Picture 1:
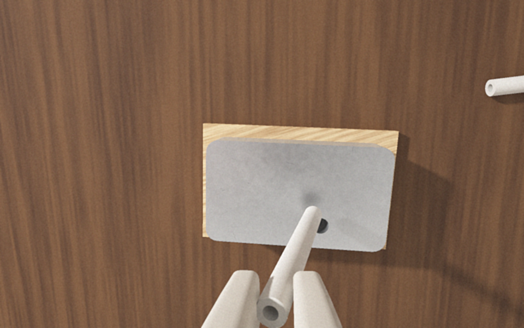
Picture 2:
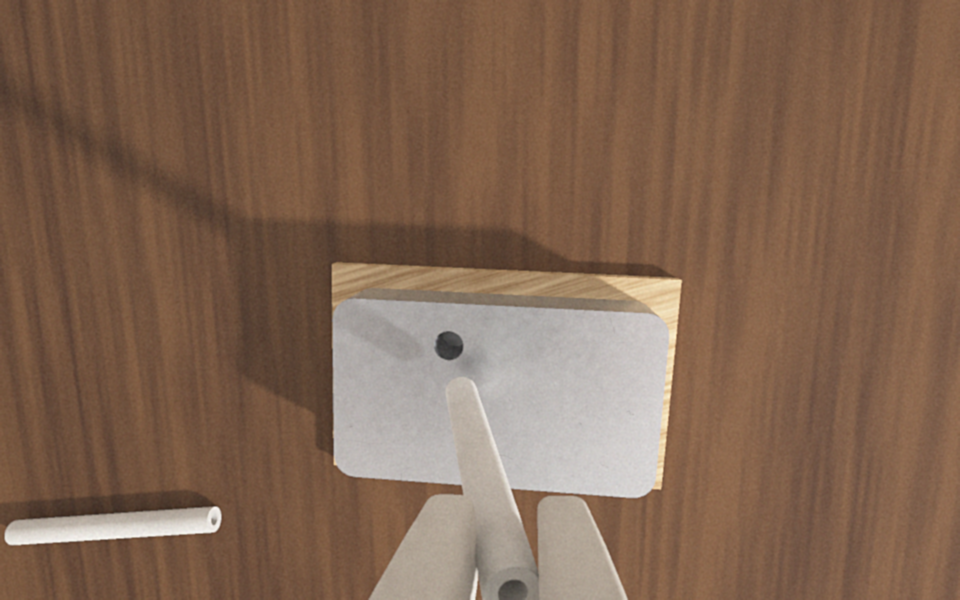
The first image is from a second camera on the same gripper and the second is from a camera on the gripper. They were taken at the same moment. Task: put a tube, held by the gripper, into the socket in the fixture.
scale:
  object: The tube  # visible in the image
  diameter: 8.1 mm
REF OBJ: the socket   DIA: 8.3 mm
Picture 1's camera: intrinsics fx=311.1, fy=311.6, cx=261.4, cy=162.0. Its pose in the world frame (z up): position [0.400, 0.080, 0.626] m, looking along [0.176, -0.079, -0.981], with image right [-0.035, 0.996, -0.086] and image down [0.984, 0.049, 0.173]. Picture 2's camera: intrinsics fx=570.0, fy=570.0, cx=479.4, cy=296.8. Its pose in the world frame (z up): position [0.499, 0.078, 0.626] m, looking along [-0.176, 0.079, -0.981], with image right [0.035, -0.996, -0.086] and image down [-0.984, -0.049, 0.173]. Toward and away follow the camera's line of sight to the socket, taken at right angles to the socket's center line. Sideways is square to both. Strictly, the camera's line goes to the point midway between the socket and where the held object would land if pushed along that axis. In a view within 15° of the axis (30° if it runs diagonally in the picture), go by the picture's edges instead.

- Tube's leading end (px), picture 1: (313, 214)
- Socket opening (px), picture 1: (320, 225)
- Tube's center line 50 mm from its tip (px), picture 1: (292, 263)
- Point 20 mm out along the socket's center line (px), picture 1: (324, 242)
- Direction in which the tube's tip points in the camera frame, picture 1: [0.29, -0.15, 0.94]
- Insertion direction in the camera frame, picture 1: [0.09, -0.17, 0.98]
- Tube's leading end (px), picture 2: (461, 391)
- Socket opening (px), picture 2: (448, 345)
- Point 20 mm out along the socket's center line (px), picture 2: (437, 367)
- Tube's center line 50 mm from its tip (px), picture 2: (486, 491)
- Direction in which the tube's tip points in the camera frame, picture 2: [-0.12, -0.19, 0.98]
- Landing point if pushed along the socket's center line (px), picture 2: (465, 379)
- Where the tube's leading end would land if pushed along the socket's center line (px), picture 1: (311, 207)
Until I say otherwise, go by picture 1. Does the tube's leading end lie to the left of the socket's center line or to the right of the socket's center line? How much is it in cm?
Left, 0.20 cm
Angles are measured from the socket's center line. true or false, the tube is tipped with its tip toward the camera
false
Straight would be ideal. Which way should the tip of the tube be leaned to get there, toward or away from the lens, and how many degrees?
Toward the lens, 4°
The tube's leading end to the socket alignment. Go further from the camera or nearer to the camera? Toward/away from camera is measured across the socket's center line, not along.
Further
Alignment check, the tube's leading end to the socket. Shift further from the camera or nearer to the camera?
Further
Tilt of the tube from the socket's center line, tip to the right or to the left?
Right
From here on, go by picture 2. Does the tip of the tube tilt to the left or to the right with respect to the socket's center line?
Left
